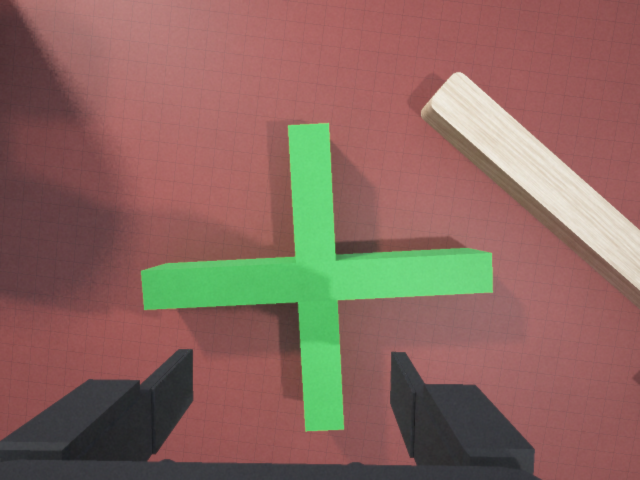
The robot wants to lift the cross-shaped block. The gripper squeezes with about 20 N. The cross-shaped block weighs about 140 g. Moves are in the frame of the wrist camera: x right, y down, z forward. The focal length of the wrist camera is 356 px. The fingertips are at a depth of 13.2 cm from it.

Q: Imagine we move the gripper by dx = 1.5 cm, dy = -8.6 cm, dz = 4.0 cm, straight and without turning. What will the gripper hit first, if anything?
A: Nothing
